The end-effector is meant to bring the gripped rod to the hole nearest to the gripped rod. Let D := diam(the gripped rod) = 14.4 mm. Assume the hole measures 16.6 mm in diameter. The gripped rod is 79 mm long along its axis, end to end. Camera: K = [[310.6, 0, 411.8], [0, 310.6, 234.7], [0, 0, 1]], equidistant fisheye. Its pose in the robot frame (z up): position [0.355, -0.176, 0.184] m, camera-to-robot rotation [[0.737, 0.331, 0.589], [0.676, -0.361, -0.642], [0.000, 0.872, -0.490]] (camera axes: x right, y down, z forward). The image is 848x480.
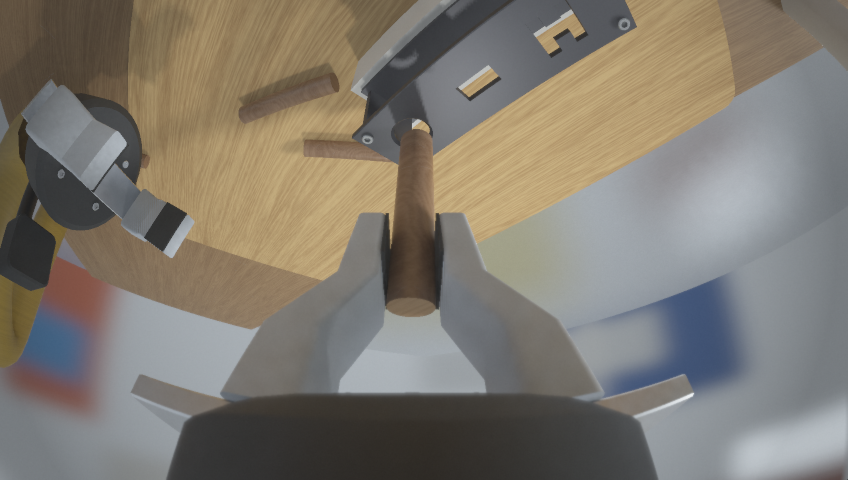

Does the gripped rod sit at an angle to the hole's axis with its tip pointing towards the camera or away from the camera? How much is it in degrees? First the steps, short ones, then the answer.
If it were straight, the gripped rod would be seen about 43° from end-on
It's seen about 36° from end-on
Its rear end leans 43 - 36 = 7° towards the camera, so its tip points away from the camera
Answer: away, 7 deg
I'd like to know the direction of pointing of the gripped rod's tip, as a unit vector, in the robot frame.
[0.11, -0.07, -0.99]
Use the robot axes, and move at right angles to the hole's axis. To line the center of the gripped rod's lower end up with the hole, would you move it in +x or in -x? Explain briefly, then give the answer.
Move right ≈ -2.1 mm, along [0.73, 0.68, 0.00]
Move away from the camera ≈ -0.7 mm, along [0.68, -0.73, 0.00]
x: -2.1 × 0.73 + -0.7 × 0.68 = -2.0 mm
Answer: -x
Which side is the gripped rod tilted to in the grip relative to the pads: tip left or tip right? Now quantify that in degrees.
right, 2 deg
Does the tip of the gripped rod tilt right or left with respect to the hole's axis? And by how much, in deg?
right, 2 deg
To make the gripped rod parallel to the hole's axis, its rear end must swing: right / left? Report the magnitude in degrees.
right, 2 deg
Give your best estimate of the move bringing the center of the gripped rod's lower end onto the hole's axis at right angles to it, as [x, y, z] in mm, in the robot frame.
[-2.0, -0.9, 0.0]
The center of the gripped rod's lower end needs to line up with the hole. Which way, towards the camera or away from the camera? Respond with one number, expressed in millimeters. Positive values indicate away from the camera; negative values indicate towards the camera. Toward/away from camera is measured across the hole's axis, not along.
-0.7
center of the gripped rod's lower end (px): (416, 142)
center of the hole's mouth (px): (412, 134)
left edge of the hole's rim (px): (393, 134)
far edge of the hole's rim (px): (412, 146)
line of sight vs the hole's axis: 42 deg
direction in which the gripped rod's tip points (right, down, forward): [0.03, -0.80, 0.60]
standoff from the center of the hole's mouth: 4.5 mm
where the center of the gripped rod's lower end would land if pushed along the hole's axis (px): (416, 135)
